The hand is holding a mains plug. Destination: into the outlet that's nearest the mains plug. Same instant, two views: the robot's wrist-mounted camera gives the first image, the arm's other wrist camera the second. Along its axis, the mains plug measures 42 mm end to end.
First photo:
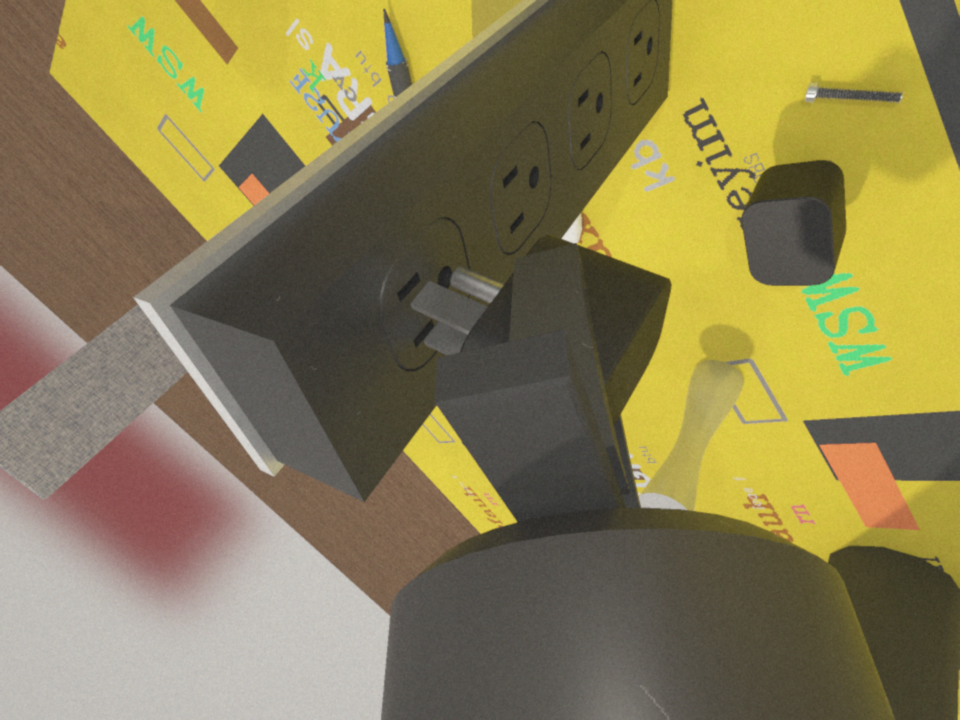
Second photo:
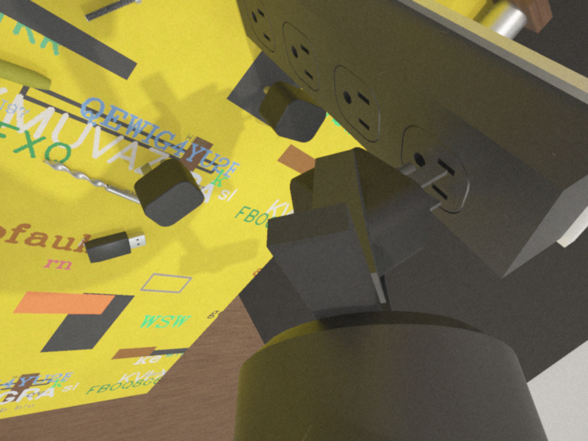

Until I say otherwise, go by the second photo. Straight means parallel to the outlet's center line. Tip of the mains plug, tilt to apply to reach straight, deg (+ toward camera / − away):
10°
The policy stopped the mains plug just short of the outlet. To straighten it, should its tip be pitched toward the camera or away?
Its tip should be pitched toward the camera.
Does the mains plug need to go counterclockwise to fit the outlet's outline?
No
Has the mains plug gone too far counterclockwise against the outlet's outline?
Yes
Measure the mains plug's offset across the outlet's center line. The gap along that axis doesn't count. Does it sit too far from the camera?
Yes.
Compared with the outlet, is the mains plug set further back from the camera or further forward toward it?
Further back
